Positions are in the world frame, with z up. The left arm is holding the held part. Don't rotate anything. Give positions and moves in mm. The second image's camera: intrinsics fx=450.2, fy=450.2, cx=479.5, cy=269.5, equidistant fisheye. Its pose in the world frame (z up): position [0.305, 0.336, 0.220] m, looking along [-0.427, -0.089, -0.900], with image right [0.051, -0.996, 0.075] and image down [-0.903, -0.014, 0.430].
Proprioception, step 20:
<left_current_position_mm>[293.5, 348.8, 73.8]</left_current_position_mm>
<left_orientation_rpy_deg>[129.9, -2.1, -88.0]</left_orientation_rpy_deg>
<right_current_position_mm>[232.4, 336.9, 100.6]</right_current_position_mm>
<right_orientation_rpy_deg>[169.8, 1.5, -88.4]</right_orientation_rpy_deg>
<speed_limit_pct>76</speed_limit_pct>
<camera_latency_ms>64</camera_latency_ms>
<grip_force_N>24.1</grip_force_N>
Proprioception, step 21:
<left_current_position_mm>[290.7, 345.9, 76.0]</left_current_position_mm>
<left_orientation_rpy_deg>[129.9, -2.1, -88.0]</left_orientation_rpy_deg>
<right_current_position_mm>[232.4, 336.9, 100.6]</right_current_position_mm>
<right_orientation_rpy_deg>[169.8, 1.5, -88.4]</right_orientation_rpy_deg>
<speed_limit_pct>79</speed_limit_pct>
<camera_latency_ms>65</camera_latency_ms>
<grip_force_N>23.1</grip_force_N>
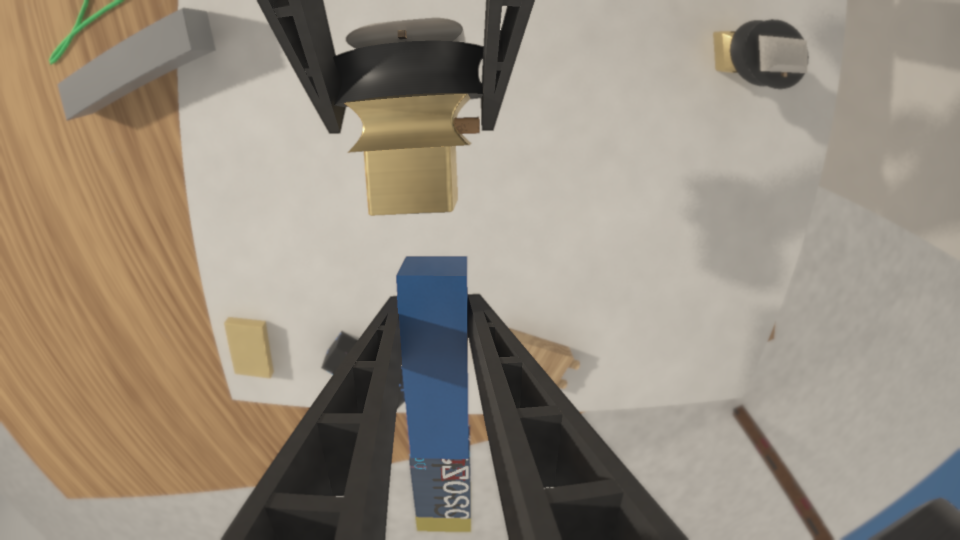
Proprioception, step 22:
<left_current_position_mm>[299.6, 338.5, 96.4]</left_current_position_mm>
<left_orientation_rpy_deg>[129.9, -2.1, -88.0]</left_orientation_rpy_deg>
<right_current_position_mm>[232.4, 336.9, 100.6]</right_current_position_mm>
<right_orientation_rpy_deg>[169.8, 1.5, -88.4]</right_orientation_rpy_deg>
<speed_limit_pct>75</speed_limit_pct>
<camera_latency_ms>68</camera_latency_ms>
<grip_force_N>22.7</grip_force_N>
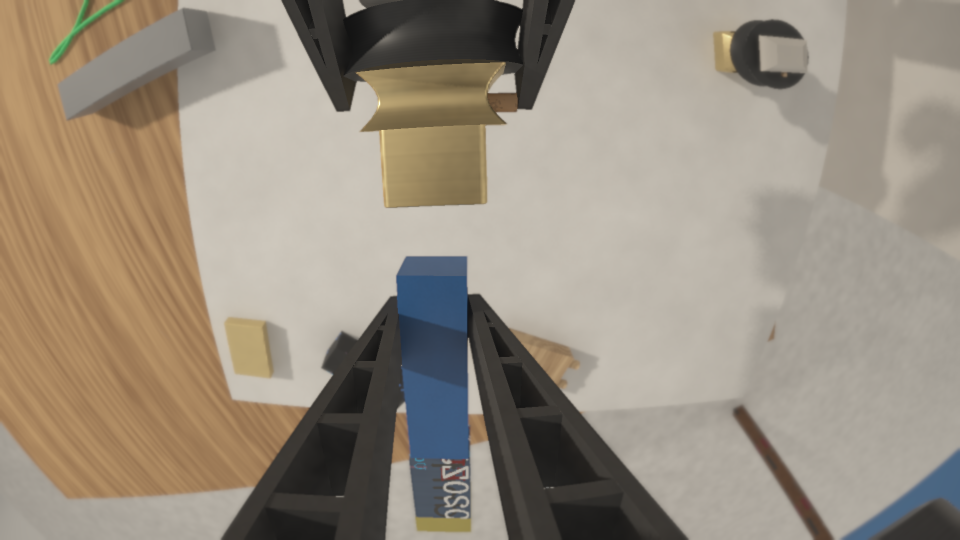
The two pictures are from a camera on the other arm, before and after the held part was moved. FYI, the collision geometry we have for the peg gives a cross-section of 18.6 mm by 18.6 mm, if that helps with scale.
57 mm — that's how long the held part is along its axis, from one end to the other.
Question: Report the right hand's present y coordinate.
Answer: 336.9 mm
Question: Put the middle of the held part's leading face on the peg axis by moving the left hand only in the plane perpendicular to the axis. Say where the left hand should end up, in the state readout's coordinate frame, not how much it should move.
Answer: [299.1, 340.5, 93.0]
